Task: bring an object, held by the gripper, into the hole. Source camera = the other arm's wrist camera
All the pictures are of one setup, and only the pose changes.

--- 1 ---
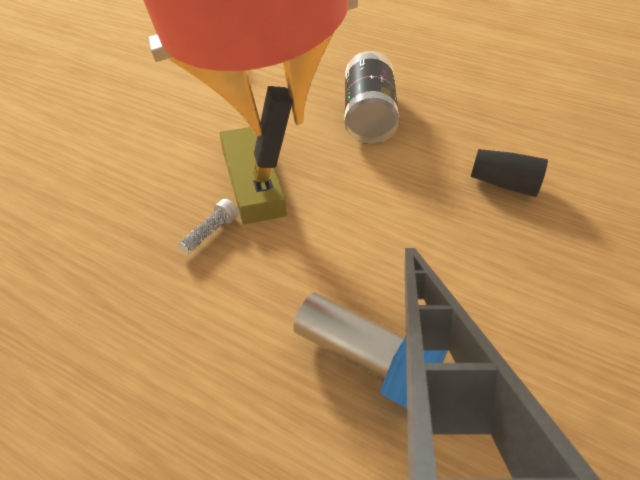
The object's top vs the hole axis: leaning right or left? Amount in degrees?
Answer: Right, 14°

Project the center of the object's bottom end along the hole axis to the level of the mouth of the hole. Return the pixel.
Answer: (261, 183)

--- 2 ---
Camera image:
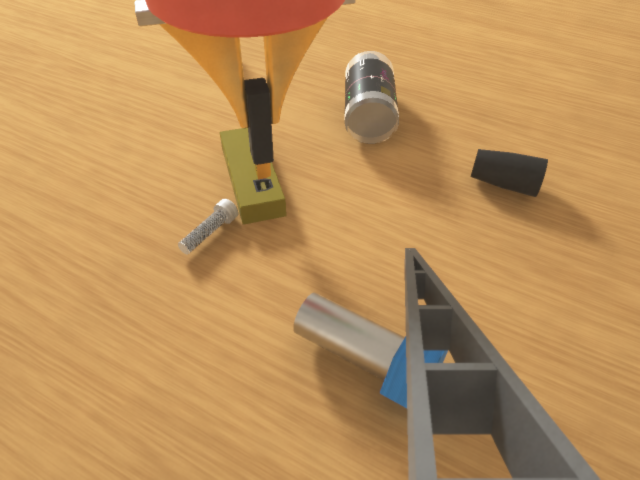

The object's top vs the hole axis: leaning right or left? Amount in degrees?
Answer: 0°

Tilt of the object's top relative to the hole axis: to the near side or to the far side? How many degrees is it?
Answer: Near side, 2°

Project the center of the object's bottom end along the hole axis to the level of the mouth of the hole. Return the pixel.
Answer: (264, 189)

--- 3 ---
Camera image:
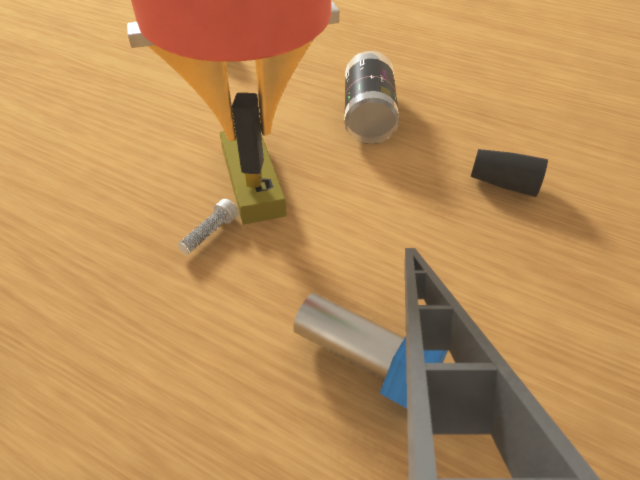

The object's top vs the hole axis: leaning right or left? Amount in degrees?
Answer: 0°

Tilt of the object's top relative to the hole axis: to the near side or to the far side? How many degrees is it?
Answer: Near side, 3°

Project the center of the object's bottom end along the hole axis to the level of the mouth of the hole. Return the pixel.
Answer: (255, 185)

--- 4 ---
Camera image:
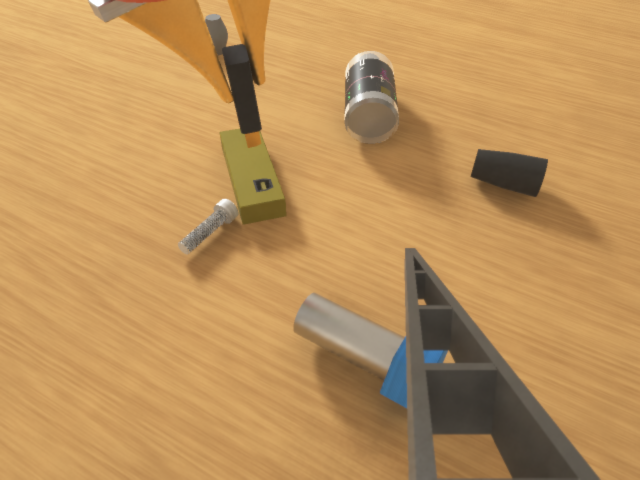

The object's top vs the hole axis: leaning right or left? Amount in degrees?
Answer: Left, 4°

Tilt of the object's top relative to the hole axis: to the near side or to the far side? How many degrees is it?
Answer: Near side, 9°

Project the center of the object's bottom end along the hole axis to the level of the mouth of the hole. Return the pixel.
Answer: (257, 182)

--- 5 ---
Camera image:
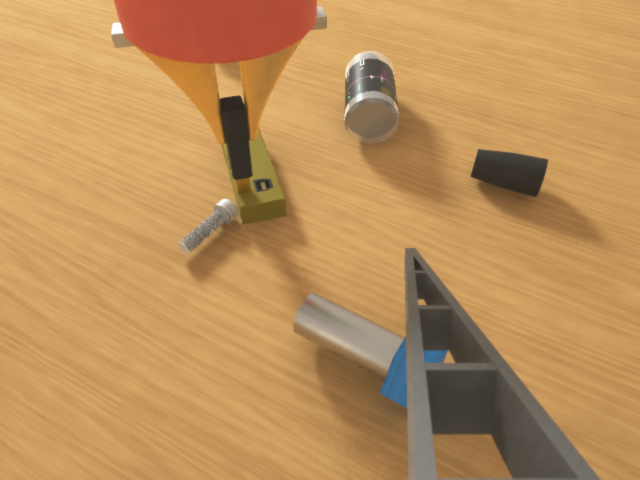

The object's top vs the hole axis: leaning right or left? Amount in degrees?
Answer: 0°

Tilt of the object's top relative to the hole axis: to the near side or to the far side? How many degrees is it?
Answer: 0°

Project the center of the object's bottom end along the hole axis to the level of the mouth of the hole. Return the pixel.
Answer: (243, 190)

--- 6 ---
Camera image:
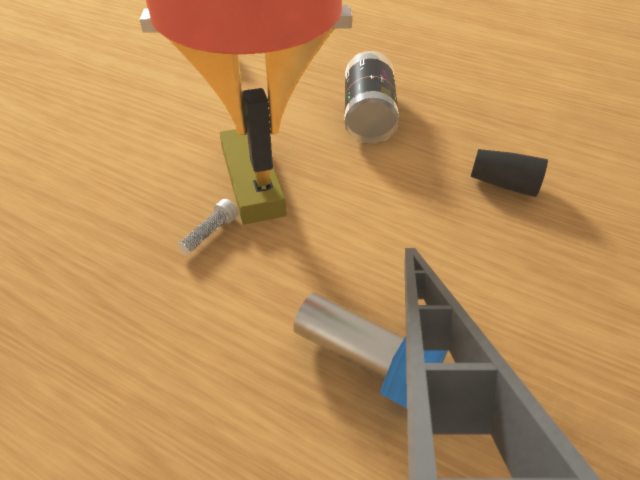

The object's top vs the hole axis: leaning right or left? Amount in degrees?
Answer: 0°

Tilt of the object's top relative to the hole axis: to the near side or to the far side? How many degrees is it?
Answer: 0°

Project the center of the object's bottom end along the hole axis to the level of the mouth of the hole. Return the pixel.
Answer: (263, 184)

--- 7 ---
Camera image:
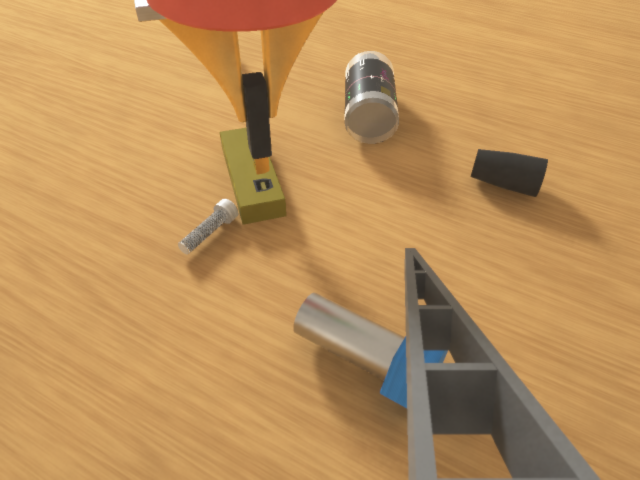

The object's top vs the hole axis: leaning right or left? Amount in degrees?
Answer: 0°

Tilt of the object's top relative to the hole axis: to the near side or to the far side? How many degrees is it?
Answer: 0°

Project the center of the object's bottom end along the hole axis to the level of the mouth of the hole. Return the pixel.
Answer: (263, 184)

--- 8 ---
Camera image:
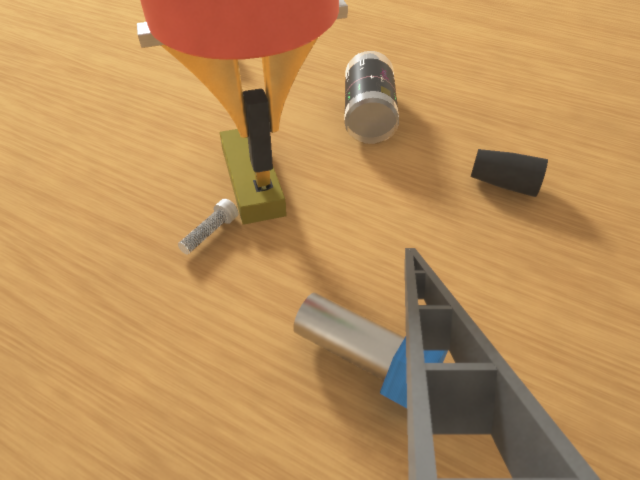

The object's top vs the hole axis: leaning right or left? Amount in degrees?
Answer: 0°

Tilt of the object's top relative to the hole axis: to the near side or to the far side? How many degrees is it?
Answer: 0°

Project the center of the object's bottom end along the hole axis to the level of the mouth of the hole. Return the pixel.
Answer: (263, 184)
